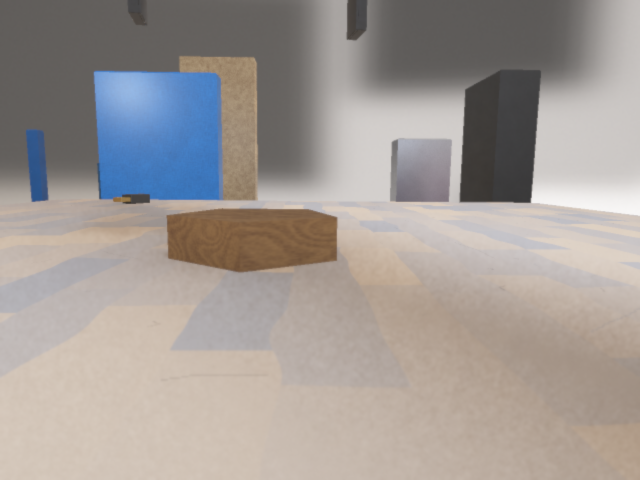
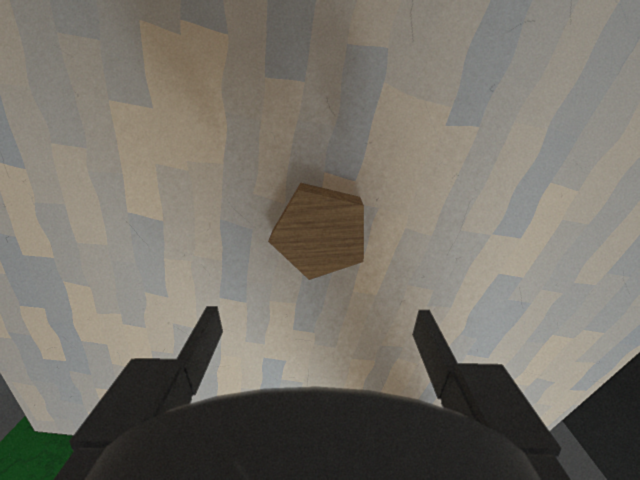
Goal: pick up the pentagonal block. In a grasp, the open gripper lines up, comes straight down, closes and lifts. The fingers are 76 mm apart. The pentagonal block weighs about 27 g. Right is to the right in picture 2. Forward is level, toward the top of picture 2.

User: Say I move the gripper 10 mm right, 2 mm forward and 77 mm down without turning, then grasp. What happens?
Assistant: A finger hits the pentagonal block on the way in.

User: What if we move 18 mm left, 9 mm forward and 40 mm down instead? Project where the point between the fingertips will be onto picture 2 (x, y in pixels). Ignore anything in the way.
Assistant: (283, 249)
